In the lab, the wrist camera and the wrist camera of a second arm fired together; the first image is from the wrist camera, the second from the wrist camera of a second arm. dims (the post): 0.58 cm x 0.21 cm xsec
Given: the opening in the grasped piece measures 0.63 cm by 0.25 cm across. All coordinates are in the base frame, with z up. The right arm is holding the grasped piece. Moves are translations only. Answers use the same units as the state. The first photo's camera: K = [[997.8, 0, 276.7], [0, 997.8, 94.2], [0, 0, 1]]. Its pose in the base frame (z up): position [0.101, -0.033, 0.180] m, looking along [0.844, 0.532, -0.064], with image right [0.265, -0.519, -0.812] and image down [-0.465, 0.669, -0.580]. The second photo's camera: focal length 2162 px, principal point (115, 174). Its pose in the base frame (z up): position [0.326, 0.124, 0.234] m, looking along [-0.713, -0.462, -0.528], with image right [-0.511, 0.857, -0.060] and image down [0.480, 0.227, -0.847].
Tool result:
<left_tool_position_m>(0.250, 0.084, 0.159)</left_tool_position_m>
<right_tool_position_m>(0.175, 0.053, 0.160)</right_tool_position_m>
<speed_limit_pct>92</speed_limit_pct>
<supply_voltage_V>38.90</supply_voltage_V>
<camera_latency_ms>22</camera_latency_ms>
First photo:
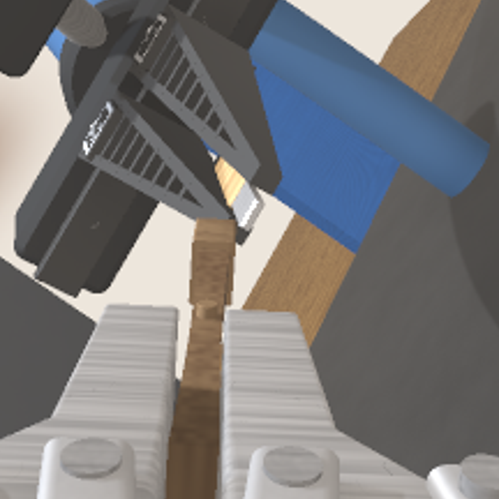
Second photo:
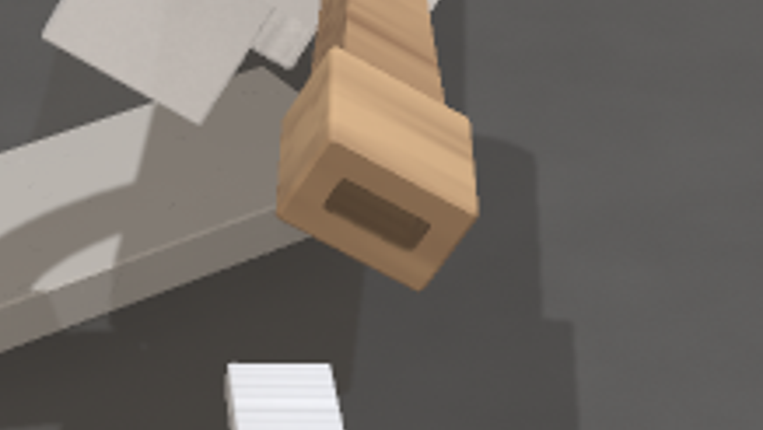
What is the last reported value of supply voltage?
38.90 V
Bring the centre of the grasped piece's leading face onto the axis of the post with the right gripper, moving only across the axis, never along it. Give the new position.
(0.179, 0.047, 0.156)
